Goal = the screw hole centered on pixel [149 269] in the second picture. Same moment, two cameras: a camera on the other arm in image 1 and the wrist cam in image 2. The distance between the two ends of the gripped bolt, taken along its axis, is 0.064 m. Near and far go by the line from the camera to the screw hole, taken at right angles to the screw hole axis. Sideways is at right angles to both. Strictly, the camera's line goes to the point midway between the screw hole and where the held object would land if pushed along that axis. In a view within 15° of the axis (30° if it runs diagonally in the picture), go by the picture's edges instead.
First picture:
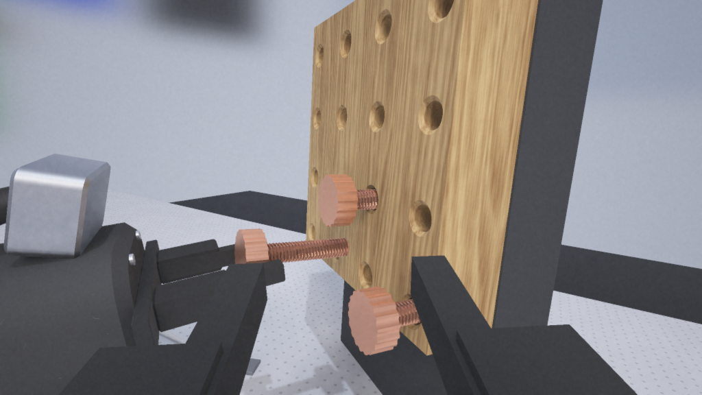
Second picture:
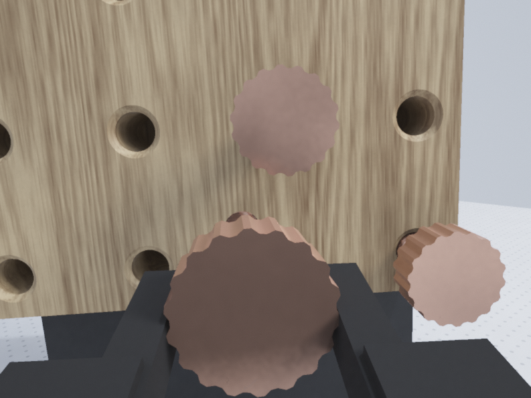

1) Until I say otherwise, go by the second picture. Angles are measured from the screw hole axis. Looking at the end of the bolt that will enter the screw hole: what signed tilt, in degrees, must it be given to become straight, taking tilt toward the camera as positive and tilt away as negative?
3°
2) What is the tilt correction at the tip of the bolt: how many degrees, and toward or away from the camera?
3° toward the camera
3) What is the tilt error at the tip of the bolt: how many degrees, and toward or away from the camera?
3° away from the camera
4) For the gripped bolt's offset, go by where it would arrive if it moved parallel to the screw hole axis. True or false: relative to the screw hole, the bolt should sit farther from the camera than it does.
True
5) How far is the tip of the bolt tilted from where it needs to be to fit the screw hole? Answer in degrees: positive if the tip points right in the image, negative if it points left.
-2°
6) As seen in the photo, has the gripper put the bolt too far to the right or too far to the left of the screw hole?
It has put it too far to the right.
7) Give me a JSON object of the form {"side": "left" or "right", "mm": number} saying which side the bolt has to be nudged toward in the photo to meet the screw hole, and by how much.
{"side": "left", "mm": 22.3}
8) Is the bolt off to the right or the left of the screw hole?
It's off to the right.
